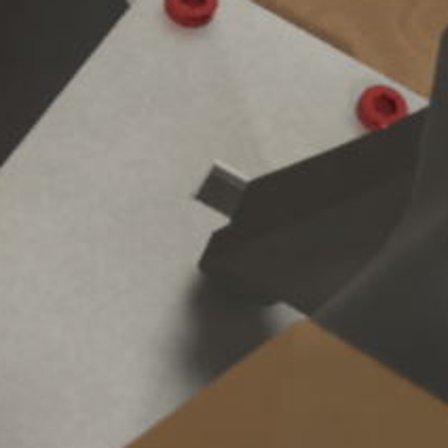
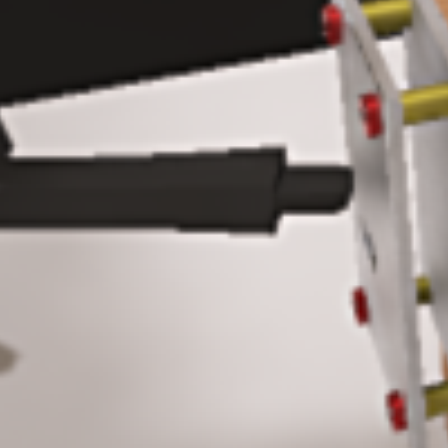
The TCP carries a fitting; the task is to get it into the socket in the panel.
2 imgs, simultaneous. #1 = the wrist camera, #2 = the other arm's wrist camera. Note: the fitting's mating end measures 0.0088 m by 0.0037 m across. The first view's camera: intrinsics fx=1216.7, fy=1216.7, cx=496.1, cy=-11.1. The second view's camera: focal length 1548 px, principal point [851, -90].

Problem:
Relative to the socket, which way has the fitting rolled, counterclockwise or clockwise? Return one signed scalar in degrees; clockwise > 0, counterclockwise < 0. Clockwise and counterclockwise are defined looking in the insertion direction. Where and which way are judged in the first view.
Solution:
-6
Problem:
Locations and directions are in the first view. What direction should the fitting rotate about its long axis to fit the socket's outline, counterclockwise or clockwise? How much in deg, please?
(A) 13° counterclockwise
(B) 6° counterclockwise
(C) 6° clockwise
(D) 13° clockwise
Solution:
C
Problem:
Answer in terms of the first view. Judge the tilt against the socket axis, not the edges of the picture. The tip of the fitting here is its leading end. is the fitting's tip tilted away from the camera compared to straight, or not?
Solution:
yes
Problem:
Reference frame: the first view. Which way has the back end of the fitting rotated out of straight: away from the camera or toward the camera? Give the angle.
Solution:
Toward the camera, 3°
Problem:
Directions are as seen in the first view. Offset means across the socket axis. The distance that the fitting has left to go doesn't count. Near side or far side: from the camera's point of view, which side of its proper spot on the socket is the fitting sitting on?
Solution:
Near side
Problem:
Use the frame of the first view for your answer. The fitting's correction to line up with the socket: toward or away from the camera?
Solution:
Away
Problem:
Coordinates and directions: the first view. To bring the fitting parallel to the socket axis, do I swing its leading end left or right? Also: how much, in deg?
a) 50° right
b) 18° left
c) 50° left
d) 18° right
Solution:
d
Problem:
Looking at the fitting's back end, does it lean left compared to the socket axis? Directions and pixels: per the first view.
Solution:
no
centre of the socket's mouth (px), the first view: [245, 200]
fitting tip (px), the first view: [231, 273]
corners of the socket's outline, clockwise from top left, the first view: [215, 162], [295, 206], [276, 240], [194, 195]
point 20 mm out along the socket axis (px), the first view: [295, 104]
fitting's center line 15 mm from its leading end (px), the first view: [308, 239]
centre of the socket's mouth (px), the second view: [368, 243]
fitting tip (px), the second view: [351, 189]
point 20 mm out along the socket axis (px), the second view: [231, 276]
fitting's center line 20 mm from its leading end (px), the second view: [213, 190]
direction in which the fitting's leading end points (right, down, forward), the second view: [0.98, 0.02, 0.18]
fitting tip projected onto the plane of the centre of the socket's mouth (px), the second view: [360, 187]
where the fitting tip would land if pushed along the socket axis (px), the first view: [228, 279]
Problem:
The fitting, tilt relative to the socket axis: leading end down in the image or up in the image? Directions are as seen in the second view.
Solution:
down
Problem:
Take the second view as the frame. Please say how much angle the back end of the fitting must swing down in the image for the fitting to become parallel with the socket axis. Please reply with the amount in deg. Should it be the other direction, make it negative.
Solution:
13
